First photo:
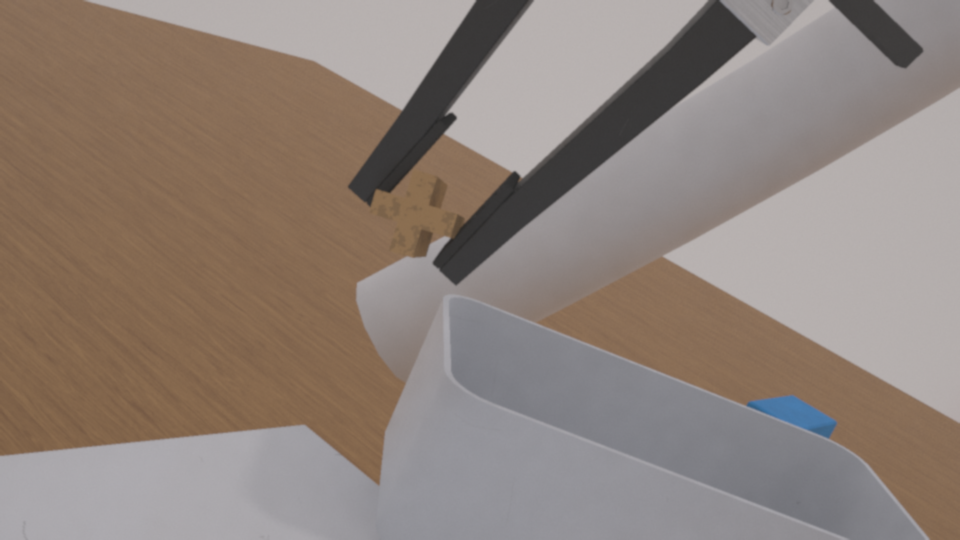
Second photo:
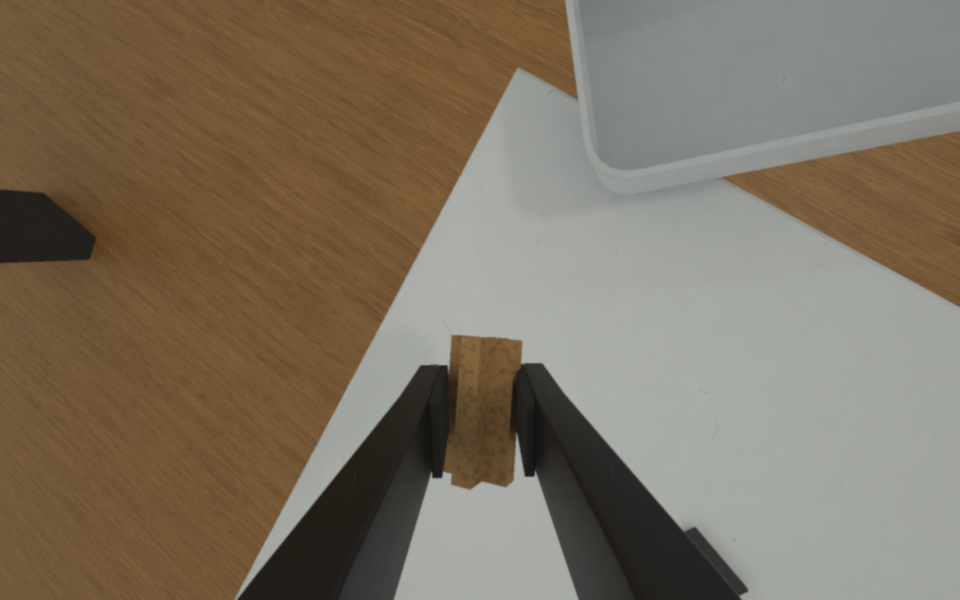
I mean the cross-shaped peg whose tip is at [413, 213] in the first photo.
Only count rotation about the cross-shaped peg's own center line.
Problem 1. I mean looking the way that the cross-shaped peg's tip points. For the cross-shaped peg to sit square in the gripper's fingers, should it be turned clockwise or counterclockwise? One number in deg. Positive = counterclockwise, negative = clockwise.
25.6
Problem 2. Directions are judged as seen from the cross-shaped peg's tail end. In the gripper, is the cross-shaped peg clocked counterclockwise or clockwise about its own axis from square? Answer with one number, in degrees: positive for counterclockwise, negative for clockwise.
-25.6
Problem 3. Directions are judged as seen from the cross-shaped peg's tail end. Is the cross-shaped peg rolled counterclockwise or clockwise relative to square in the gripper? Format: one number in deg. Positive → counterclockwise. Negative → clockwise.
-25.6
